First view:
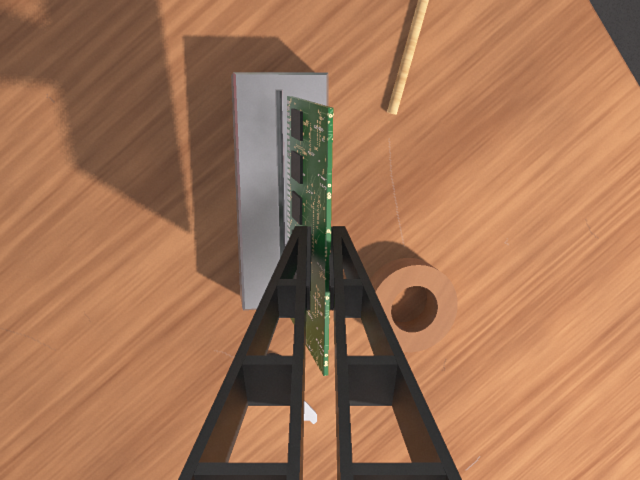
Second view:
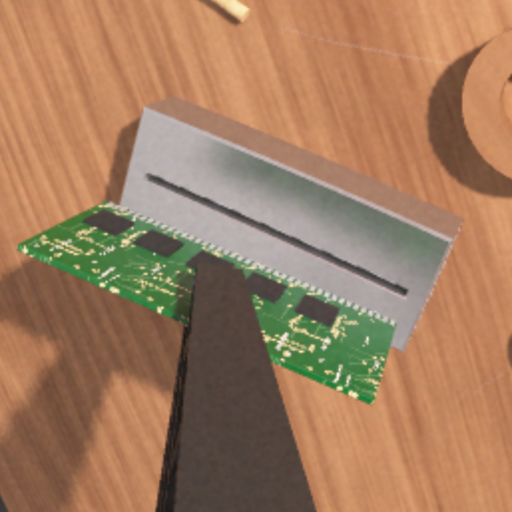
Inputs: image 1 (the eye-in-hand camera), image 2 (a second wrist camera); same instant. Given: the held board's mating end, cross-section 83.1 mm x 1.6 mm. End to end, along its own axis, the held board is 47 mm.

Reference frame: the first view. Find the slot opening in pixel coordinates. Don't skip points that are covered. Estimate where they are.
(281, 196)

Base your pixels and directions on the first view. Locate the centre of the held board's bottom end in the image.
(289, 211)

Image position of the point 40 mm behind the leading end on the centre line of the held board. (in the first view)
(320, 244)

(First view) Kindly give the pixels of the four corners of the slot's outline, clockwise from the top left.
(276, 93), (282, 93), (286, 291), (281, 292)

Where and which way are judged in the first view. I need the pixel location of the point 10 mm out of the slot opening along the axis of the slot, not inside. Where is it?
(284, 200)

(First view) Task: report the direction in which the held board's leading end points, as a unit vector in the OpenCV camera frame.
[-0.29, -0.30, 0.91]

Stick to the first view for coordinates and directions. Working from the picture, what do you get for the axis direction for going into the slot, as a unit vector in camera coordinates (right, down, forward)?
[-0.19, -0.21, 0.96]

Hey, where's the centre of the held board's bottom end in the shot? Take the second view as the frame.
(247, 261)

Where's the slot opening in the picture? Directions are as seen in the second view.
(271, 232)

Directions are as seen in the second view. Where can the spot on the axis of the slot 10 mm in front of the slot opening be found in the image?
(258, 242)

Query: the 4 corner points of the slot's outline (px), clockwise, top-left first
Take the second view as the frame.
(149, 174), (403, 288), (400, 295), (148, 181)

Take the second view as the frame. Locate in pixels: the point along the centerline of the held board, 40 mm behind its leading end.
(198, 310)

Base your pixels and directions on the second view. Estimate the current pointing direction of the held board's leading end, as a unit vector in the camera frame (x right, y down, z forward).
[0.30, -0.30, 0.90]

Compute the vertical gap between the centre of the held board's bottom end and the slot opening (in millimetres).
23.1 mm

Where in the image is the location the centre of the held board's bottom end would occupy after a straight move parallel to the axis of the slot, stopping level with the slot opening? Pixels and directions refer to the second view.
(278, 235)

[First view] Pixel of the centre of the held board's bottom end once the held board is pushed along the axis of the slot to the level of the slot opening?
(281, 202)

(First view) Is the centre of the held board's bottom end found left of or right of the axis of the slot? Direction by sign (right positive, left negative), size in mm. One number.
0.1

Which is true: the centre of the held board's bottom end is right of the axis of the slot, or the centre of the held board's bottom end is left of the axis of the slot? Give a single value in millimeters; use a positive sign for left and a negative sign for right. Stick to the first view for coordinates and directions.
-0.1

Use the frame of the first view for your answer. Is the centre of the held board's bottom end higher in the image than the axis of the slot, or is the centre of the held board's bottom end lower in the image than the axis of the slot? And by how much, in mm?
Lower, 2.2 mm

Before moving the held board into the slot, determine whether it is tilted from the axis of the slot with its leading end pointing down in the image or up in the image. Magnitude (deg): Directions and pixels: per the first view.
Up, 5.2°

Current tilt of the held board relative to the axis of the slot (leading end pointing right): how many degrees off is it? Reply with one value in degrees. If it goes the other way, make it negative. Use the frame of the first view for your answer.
-6.0

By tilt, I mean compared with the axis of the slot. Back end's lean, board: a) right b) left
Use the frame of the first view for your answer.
a

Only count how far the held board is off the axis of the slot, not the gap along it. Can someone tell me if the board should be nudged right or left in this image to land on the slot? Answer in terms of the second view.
It should be nudged left.
